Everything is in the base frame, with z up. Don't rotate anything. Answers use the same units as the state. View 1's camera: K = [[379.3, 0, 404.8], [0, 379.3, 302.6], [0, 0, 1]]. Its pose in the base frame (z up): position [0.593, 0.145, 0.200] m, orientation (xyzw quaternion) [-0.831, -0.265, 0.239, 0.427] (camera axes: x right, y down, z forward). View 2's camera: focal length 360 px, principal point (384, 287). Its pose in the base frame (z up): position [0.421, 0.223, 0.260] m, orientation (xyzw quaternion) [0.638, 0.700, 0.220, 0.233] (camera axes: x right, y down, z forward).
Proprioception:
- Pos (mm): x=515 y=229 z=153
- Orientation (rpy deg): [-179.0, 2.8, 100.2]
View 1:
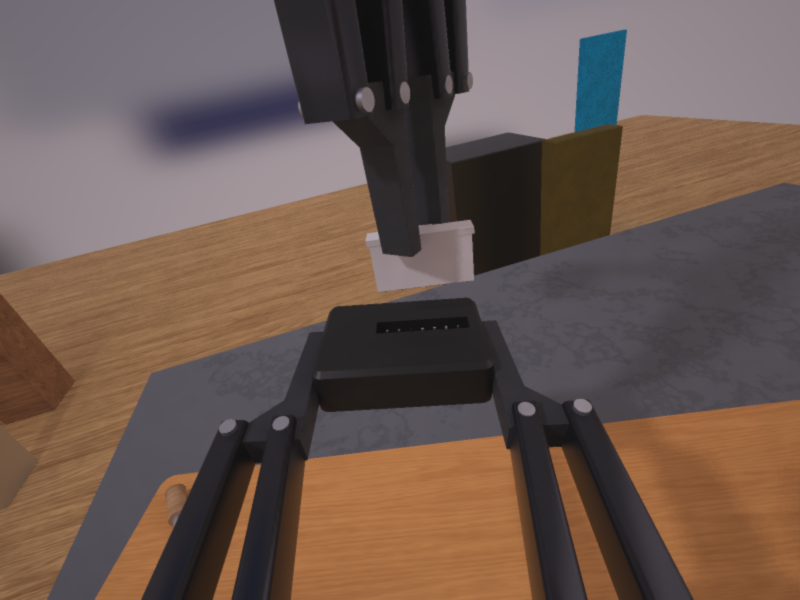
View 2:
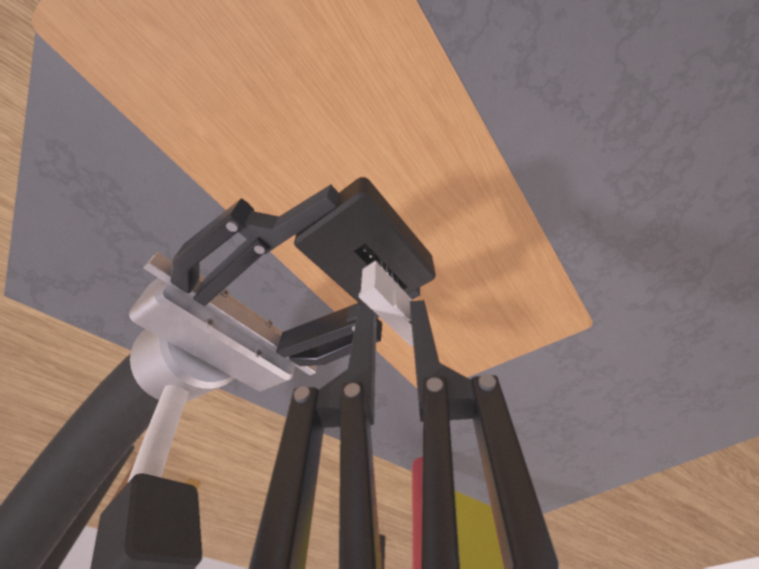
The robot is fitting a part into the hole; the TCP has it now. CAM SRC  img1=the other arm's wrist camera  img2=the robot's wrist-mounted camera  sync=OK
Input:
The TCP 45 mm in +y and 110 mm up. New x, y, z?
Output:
x=515 y=274 z=263
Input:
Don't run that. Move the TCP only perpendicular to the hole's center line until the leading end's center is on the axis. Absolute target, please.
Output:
x=516 y=225 z=153
